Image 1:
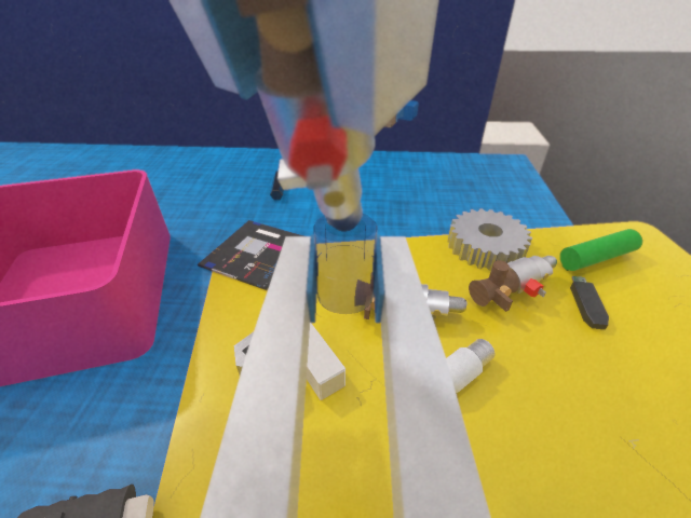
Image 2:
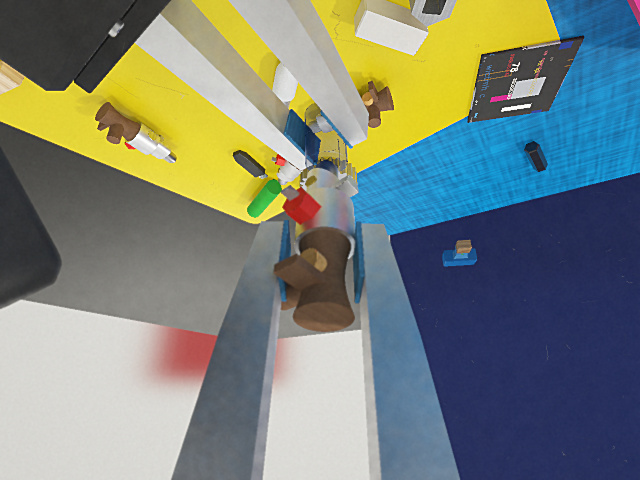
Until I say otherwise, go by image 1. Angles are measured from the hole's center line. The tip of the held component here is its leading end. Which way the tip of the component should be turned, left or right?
It should be turned to the left.
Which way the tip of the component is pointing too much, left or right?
It points too much to the right.
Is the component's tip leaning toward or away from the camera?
It's leaning away from the camera.
